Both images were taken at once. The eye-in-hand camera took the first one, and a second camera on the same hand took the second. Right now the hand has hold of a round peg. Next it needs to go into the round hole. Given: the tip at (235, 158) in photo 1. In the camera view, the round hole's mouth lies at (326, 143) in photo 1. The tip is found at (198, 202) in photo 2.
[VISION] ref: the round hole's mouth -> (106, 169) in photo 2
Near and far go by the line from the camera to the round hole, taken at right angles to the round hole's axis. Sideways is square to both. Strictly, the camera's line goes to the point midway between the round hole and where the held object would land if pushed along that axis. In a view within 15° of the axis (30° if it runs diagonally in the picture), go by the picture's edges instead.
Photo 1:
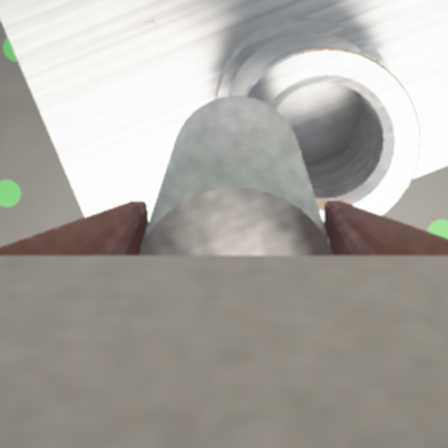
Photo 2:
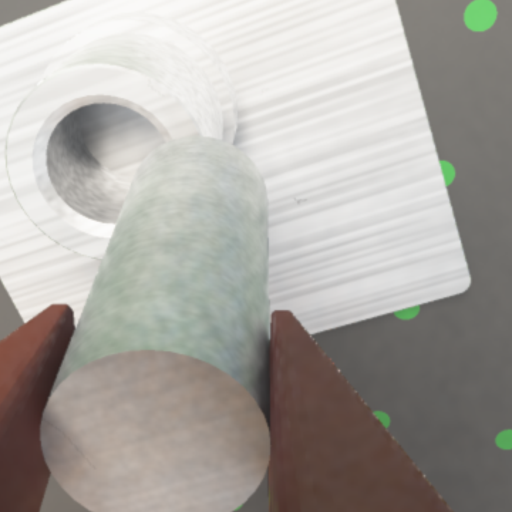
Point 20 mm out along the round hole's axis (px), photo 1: (346, 176)
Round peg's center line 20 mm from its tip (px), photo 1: (235, 194)
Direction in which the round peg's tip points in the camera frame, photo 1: [0.00, -0.11, 0.99]
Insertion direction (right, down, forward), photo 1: [-0.04, -0.13, 0.99]
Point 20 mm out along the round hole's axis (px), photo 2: (74, 221)
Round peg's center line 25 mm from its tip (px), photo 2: (183, 289)
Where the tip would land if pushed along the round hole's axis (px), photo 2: (206, 175)
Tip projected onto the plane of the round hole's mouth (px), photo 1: (233, 142)

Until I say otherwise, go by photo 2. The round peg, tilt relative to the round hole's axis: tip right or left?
Left

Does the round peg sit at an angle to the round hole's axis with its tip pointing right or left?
Left
